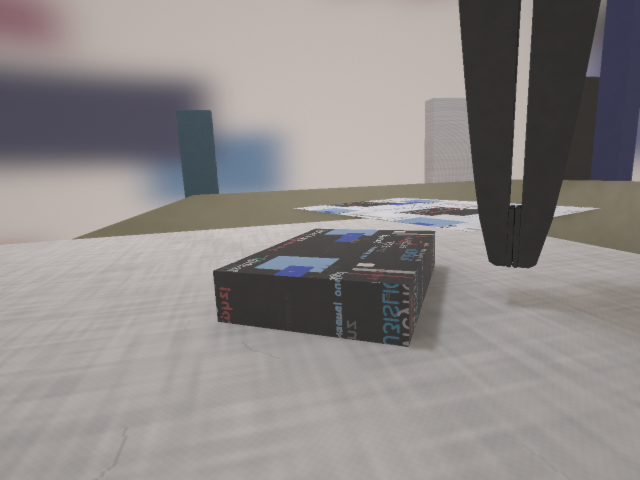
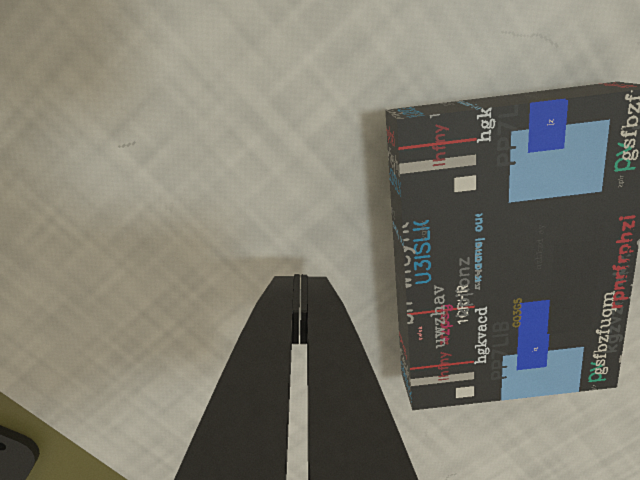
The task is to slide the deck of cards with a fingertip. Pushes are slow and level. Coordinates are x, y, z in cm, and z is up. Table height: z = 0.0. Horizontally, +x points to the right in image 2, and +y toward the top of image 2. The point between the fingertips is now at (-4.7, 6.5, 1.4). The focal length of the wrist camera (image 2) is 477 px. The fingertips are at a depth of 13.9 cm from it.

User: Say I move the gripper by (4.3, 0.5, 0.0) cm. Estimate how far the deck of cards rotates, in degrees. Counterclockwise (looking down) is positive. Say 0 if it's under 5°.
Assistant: 0
